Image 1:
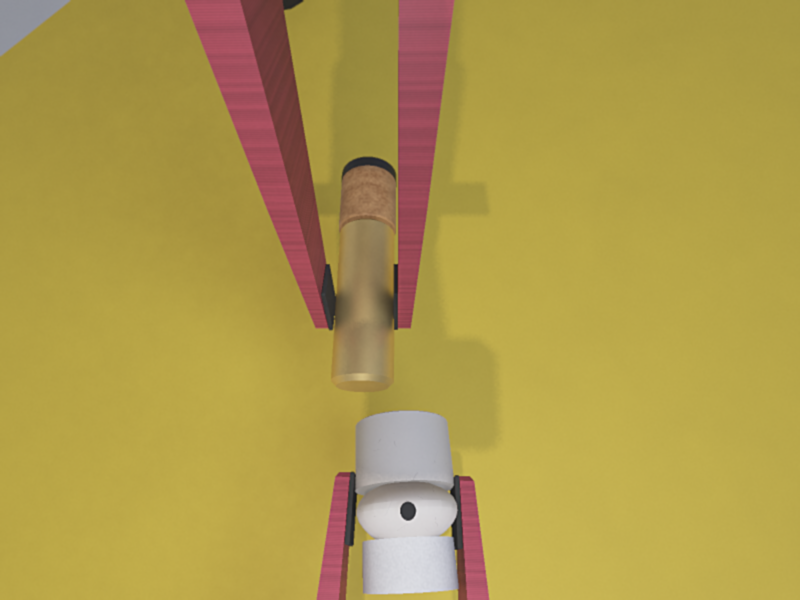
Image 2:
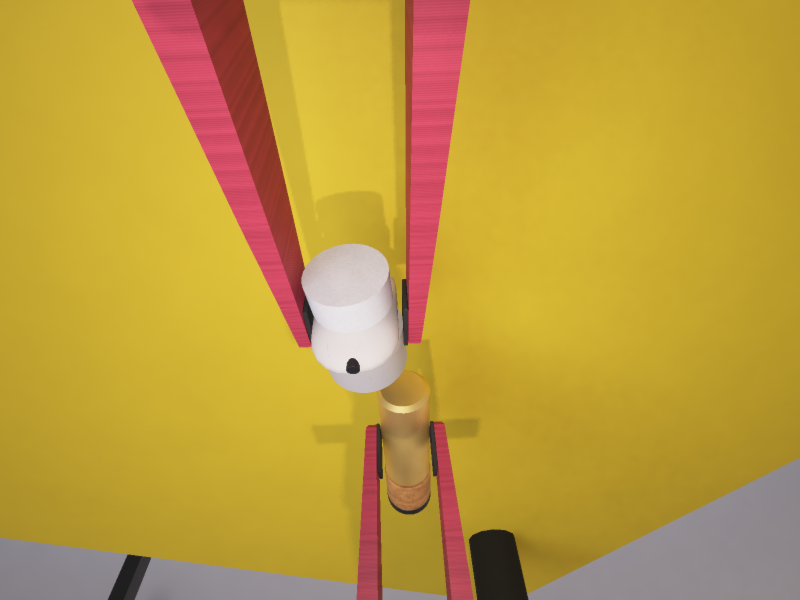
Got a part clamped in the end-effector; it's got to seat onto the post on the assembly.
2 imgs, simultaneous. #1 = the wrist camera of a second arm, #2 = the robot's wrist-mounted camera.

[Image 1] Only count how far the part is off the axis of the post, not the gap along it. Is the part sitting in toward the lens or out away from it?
out

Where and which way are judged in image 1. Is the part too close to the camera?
No.

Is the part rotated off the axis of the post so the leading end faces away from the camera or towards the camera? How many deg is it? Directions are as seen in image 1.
Away, 9 deg

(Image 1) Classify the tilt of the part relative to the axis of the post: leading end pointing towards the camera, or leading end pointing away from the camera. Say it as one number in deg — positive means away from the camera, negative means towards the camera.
+9
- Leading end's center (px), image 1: (401, 425)
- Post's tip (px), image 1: (362, 386)
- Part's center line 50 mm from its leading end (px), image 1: (410, 581)
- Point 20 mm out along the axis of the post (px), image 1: (360, 441)
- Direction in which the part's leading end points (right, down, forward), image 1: [-0.04, -0.84, 0.53]
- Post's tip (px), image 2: (402, 387)
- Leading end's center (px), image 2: (367, 357)
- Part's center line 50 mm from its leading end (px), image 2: (346, 277)
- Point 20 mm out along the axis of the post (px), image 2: (401, 357)
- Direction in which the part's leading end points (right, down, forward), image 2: [0.10, 0.64, 0.77]
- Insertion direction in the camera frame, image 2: [0.06, 0.75, 0.66]
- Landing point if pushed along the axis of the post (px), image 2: (370, 377)
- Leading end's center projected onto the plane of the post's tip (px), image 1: (401, 390)

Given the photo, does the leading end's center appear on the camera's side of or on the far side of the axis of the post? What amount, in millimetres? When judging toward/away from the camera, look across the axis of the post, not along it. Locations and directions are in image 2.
Far side, 8.1 mm

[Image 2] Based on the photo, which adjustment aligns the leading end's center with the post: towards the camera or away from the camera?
Towards
